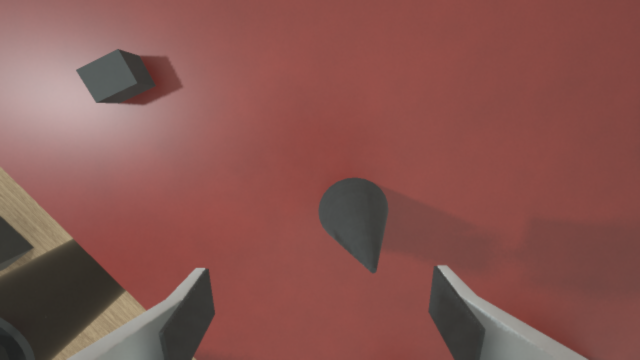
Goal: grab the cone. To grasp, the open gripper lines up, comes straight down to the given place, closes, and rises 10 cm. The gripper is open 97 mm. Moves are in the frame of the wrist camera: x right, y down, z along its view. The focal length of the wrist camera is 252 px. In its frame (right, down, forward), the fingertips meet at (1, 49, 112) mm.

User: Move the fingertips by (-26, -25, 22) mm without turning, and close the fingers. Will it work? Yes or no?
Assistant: No

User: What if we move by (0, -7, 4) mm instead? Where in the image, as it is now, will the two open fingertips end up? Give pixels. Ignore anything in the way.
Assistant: (216, 273) and (426, 271)

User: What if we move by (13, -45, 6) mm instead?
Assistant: (244, 190) and (452, 187)

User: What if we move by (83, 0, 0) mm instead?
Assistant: (399, 291) and (617, 289)

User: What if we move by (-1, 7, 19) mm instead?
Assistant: (225, 288) and (411, 286)
